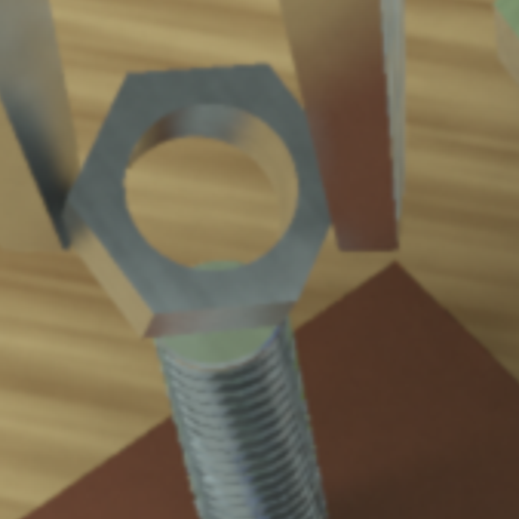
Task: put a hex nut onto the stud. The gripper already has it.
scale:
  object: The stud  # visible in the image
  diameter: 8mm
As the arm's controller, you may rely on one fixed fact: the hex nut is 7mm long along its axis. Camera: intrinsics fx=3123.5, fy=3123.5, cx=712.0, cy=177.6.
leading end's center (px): [197, 216]
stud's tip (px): [218, 311]
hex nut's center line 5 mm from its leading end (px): [208, 194]
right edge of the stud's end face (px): [283, 296]
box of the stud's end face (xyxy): [151, 257, 284, 366]
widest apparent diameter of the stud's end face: 134 px
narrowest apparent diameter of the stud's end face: 107 px
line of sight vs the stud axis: 35°
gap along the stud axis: 13.9 mm
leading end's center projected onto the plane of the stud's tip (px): [229, 360]

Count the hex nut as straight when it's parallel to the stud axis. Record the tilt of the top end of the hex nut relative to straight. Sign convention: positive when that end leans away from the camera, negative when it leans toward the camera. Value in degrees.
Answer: -25°

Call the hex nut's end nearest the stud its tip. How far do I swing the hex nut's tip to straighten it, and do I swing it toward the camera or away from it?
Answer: 25°, toward the camera

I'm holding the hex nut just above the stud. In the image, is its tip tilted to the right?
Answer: No

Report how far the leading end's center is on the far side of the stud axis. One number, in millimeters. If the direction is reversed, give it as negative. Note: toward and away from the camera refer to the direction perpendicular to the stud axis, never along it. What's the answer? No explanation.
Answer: -3.5

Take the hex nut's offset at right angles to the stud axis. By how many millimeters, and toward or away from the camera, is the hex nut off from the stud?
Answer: 3.5 mm toward the camera.
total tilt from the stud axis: 27°
